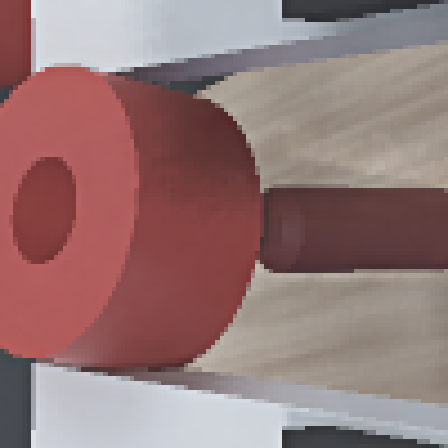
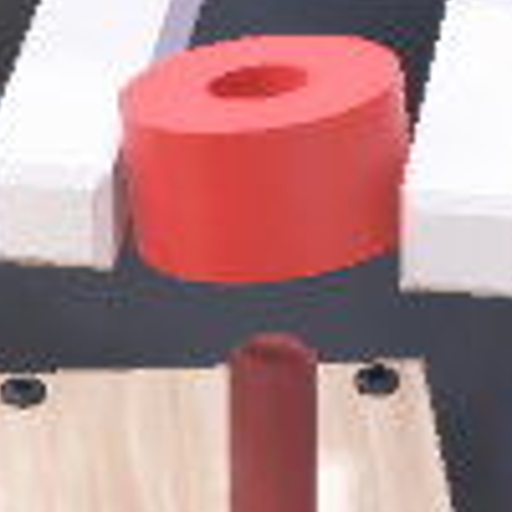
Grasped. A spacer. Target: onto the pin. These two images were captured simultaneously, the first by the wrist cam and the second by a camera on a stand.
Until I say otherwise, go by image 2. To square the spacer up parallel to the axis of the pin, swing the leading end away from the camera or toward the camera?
away
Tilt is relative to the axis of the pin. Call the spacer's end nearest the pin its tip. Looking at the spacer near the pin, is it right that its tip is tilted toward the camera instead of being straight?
Yes
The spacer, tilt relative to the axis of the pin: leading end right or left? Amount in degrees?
right, 7 deg
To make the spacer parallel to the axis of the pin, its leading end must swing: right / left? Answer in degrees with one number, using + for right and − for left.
-7
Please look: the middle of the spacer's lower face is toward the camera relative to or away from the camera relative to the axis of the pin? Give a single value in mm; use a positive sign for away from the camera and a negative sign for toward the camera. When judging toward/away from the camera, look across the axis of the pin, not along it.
0
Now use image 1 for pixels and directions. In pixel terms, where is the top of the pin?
(265, 229)
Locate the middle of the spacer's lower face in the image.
(167, 233)
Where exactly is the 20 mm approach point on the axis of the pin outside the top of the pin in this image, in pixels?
(109, 230)
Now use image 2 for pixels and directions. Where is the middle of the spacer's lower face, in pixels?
(277, 232)
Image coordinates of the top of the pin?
(273, 347)
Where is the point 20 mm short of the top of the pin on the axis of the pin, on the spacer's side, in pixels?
(274, 173)
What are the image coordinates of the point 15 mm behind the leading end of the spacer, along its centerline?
(259, 92)
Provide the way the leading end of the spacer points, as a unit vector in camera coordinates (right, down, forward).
[0.11, 0.91, 0.39]
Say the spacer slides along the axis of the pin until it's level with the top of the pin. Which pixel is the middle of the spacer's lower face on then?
(276, 346)
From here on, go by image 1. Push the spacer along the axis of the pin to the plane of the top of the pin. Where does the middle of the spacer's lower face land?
(267, 232)
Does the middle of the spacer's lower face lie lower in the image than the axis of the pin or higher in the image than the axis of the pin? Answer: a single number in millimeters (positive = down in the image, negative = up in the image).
0
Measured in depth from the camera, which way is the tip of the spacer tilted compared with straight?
Away from the camera
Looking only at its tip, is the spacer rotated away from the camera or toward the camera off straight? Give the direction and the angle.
Away from the camera, 6°
